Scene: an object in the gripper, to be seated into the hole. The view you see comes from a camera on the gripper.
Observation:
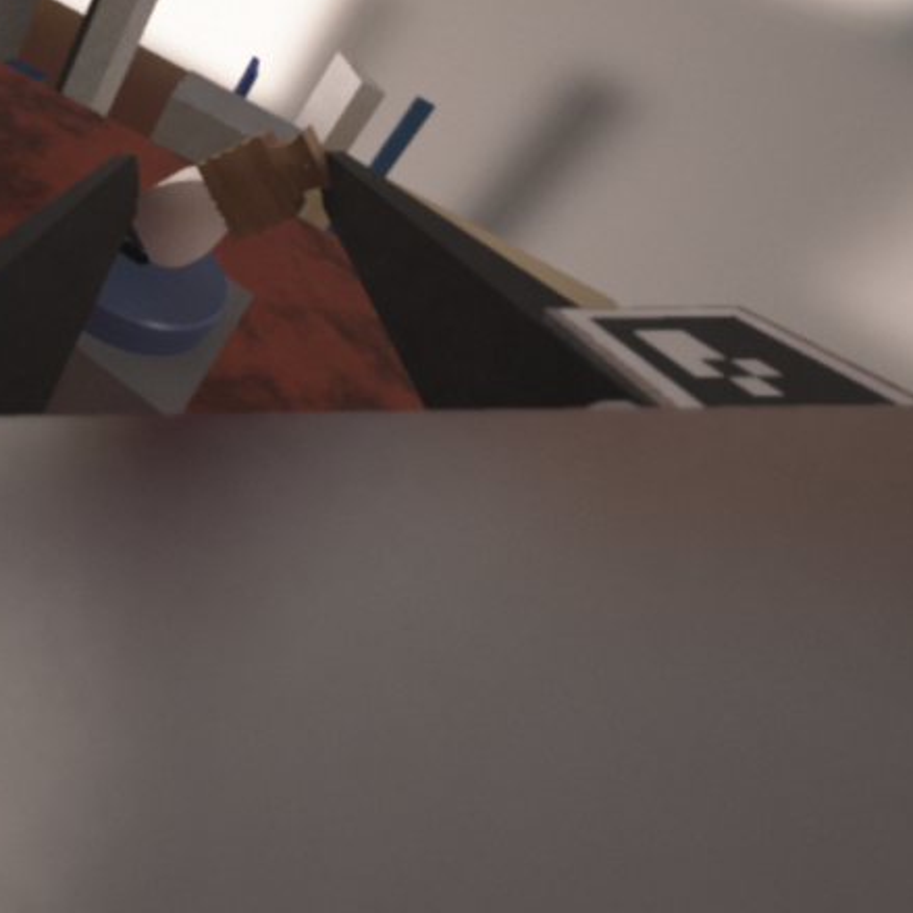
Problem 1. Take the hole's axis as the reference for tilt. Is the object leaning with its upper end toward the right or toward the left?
Its upper end is leaning toward the right.
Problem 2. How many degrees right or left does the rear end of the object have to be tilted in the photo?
31° left.
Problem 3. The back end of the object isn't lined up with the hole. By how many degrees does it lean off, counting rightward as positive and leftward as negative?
+31°
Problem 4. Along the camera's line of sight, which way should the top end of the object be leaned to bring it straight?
Away from the camera
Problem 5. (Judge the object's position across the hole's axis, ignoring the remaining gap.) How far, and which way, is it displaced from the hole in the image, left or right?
2.2 mm left
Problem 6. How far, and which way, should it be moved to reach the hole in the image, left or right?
2.2 mm right
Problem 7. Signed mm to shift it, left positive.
-2.2 mm
